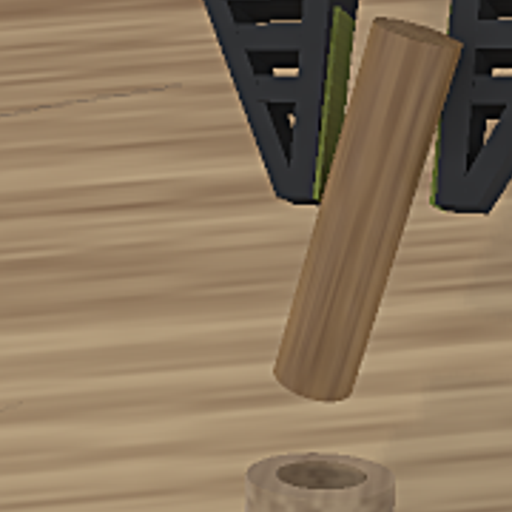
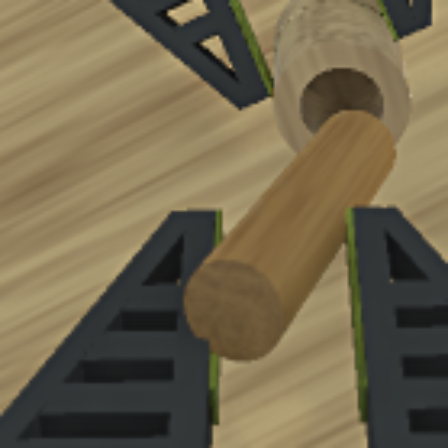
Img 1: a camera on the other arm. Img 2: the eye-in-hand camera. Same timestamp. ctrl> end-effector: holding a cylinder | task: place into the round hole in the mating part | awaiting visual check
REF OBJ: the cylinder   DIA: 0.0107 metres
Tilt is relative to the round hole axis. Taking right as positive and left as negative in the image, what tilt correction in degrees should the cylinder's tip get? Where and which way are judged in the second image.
-17.2°

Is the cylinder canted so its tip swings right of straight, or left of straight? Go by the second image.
Right

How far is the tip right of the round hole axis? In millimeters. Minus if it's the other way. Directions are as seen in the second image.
1.5

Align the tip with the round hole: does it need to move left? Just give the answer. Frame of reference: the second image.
Yes

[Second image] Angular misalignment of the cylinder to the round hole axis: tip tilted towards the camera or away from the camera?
Away

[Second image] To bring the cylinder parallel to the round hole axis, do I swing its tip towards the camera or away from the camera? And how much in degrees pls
Towards, 10.2°
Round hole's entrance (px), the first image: (321, 474)
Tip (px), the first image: (313, 379)
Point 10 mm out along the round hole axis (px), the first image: (323, 401)
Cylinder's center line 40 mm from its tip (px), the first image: (400, 89)
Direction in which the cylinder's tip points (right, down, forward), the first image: [-0.26, 0.89, 0.38]
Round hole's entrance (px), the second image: (341, 106)
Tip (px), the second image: (356, 148)
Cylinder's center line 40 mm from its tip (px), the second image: (256, 280)
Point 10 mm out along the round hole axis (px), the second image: (344, 141)
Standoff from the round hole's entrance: 12.7 mm
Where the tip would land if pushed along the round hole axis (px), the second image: (352, 104)
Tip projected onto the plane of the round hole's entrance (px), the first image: (309, 473)
